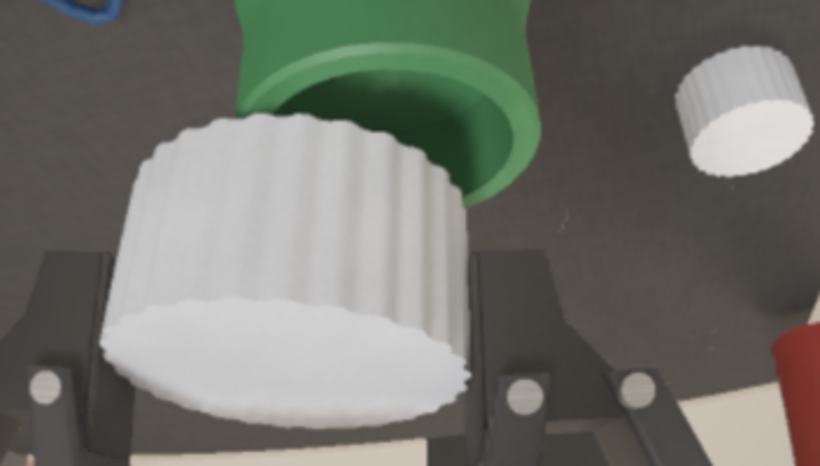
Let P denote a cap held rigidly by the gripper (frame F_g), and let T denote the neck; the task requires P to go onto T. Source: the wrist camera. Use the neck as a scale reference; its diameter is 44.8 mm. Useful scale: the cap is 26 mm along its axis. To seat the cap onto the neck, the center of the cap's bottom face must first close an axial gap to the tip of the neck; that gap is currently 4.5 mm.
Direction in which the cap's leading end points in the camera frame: [0.04, -0.81, 0.59]
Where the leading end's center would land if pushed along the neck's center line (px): (299, 193)
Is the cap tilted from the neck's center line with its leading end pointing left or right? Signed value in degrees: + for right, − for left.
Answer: +3
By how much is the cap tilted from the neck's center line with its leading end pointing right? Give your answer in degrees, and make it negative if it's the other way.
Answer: +3
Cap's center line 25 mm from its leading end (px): (284, 369)
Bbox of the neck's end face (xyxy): [239, 53, 534, 221]
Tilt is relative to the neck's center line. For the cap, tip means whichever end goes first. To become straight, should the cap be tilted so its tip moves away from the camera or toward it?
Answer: It should be tilted so its tip moves toward the camera.
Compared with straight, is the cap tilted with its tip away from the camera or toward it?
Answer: It's tilted with its tip away from the camera.
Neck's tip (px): (387, 150)
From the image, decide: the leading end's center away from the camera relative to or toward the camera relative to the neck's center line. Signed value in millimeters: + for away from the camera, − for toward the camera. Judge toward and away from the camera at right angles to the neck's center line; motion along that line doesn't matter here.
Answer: +12.4
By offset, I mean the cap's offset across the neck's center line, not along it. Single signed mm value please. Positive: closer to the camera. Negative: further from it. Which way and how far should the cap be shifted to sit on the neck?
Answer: 12.4
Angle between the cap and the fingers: 10°
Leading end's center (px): (298, 218)
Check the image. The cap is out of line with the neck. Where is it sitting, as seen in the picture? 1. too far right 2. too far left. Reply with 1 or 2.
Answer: 2
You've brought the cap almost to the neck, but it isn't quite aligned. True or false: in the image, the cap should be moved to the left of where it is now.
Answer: False
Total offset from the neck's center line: 18.1 mm
